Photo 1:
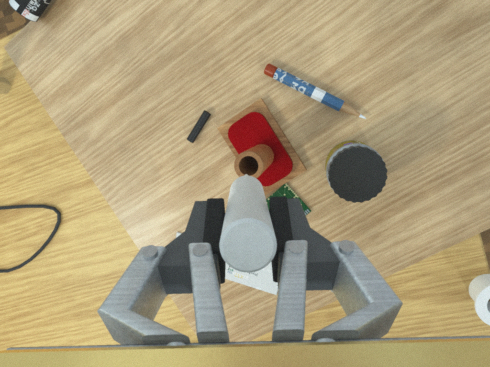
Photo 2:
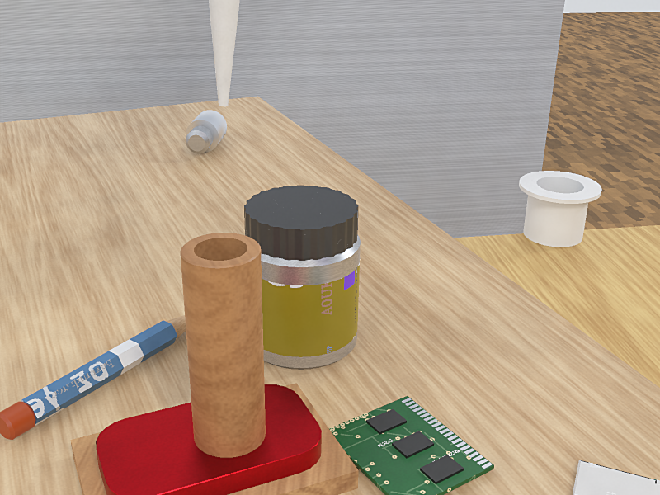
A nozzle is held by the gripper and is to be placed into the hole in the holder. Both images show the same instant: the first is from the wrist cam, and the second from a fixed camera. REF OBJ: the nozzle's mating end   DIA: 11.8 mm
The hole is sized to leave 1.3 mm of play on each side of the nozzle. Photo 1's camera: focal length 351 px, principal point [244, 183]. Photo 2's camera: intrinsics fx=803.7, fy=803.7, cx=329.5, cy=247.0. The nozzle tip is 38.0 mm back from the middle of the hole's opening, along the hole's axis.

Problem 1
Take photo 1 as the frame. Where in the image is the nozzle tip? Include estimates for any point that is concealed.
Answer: [246, 175]
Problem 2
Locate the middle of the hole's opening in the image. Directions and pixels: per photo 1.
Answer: [248, 165]
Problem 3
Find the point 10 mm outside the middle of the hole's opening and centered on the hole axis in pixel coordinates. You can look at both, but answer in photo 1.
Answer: [245, 167]
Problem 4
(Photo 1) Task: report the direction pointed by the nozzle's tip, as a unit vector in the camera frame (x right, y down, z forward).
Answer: [0.00, -0.19, 0.98]
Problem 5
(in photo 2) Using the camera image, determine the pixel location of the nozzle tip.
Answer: [223, 106]
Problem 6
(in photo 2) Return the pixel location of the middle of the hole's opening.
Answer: [220, 248]
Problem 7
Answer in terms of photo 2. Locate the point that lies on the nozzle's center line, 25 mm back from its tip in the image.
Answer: [224, 4]
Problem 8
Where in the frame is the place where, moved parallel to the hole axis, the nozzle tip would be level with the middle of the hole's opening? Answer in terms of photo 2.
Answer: [229, 239]
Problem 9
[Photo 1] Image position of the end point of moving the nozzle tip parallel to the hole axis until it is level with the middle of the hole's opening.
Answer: [256, 167]
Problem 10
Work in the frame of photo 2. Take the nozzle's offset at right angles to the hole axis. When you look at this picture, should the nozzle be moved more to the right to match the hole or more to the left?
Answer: left
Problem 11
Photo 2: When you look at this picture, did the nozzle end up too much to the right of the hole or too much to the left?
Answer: right
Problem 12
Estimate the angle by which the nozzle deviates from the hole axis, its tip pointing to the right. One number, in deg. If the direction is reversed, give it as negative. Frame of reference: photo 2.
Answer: -3
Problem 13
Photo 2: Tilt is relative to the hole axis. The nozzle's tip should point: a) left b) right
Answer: b
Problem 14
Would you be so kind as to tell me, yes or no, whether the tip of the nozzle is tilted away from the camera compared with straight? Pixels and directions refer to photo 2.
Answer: No
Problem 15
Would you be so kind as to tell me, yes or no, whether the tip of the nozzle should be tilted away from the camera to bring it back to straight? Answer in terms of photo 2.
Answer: Yes
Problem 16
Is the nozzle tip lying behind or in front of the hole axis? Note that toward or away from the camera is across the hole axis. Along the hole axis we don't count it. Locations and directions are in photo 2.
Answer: behind
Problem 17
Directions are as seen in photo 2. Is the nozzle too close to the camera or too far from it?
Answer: Too far
